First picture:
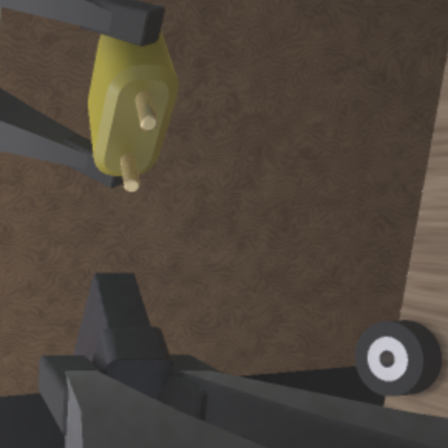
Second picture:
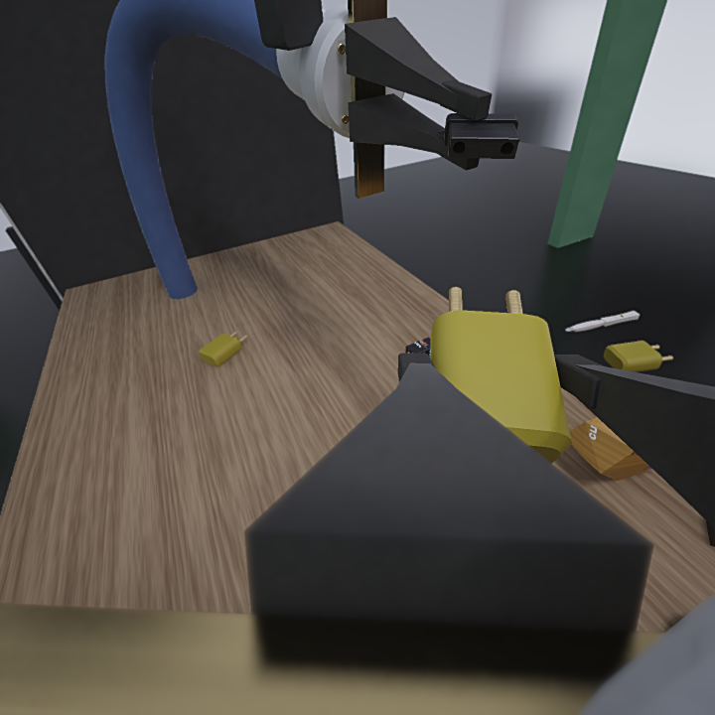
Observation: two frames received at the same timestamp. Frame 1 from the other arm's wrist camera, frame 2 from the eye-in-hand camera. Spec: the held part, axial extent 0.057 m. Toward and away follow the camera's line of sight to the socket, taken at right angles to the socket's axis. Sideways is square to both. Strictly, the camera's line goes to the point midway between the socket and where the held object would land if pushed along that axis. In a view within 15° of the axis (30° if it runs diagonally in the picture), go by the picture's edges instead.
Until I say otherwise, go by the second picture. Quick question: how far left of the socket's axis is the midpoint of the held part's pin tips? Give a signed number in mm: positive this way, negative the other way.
7

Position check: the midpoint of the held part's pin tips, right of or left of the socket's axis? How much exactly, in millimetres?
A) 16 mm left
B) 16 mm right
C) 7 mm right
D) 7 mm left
D

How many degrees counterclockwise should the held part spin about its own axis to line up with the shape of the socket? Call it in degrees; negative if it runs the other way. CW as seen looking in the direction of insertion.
0

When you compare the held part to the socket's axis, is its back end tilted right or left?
Left

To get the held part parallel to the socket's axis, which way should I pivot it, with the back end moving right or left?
Right

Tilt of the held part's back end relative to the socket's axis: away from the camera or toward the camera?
Away

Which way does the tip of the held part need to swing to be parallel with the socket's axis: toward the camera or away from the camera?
Away

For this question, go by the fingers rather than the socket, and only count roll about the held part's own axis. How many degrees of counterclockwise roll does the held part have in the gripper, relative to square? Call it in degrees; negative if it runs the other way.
1

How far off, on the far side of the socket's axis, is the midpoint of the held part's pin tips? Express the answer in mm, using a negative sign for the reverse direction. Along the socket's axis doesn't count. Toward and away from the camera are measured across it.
21

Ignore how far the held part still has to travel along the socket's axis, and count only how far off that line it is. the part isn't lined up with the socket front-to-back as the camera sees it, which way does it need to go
forward, toward the camera
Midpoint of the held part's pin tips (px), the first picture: (140, 156)
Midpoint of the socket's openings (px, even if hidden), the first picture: (100, 320)
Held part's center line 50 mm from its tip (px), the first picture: (124, 77)
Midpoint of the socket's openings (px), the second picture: (482, 148)
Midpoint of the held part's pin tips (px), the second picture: (483, 292)
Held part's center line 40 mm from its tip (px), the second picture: (492, 394)
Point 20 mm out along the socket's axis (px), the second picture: (486, 169)
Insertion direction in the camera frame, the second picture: [0.14, -0.75, 0.65]
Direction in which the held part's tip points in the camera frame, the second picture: [0.13, -0.81, 0.57]
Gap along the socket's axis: 64 mm
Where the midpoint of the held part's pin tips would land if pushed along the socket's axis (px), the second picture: (472, 201)
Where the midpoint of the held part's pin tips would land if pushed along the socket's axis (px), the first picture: (206, 320)
